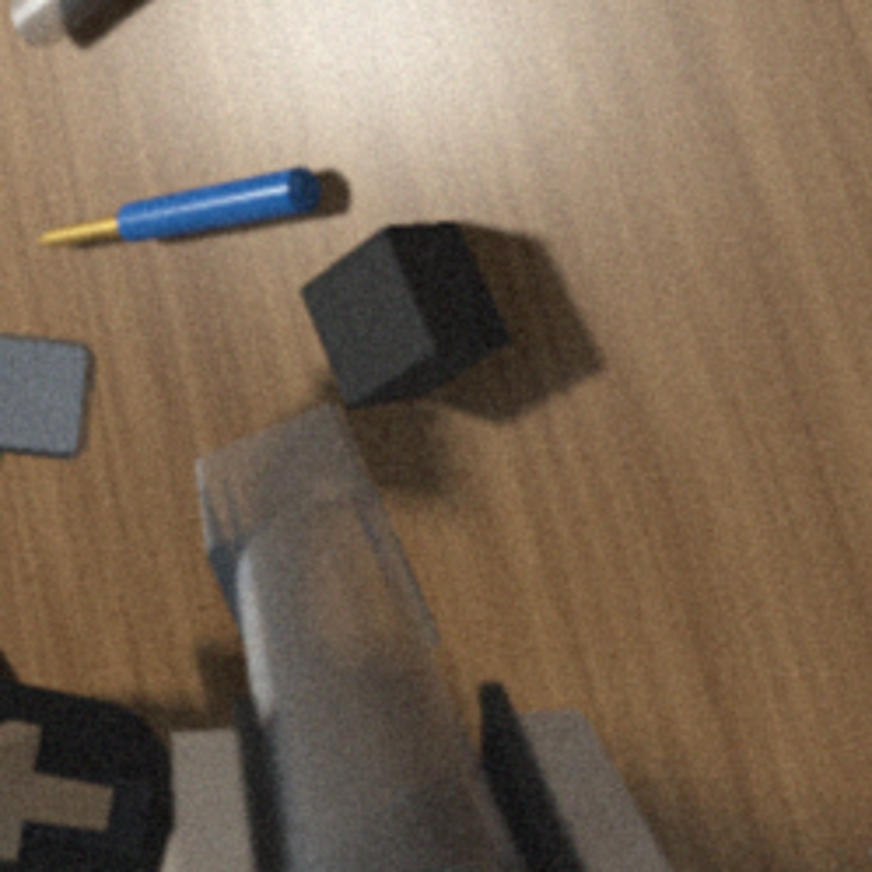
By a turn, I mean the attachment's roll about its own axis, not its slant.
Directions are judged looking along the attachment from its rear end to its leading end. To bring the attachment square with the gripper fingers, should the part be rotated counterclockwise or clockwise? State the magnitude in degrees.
Clockwise, 19°

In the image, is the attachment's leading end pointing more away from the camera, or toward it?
Away

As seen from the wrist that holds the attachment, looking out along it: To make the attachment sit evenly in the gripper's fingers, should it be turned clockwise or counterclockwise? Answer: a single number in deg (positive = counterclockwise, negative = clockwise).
-19

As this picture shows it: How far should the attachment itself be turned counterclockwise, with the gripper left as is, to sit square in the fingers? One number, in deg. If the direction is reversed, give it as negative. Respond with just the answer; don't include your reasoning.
-19
